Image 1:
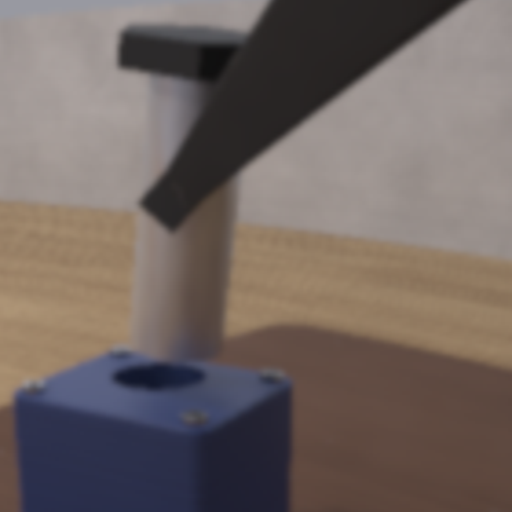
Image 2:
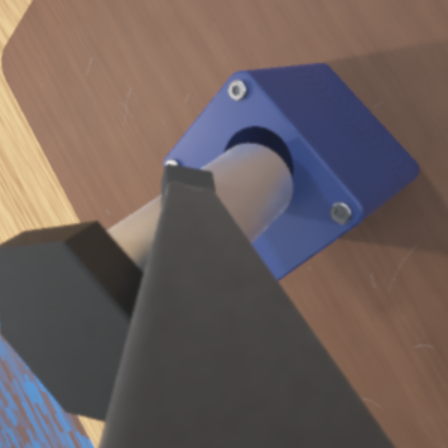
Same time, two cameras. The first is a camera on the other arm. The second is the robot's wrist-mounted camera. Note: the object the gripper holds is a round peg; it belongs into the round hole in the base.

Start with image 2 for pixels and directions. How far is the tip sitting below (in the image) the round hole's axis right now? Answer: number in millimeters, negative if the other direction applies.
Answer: +4.5
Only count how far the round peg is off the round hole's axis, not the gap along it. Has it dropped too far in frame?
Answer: Yes
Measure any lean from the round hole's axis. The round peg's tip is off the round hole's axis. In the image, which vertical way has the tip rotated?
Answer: Up
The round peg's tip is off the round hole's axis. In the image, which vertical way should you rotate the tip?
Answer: Down
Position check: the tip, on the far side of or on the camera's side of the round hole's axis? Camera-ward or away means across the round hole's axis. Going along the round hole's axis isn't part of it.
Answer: camera's side
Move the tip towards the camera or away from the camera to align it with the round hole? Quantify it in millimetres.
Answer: away, 2.6 mm
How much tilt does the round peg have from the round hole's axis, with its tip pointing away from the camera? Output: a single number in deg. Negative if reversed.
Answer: +1
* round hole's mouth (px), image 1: (158,376)
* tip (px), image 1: (175,344)
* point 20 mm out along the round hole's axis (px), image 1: (156,302)
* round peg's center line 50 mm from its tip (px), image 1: (192,157)
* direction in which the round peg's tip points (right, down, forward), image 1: [-0.06, 0.87, 0.49]
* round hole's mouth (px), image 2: (256,166)
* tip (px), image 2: (253,182)
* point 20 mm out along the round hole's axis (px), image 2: (221,179)
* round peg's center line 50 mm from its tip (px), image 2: (159,260)
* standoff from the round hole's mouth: 9.3 mm
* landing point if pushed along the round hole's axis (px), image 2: (268,176)
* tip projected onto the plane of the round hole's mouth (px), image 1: (176,377)
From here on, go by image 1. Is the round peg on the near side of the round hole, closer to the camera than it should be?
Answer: Yes
